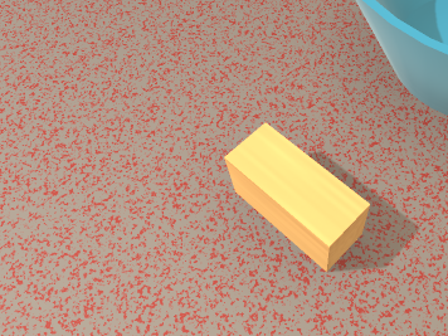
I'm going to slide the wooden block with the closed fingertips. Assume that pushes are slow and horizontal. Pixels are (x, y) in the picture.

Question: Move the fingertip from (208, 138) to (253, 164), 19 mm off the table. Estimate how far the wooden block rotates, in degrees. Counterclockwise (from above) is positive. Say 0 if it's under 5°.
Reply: 0
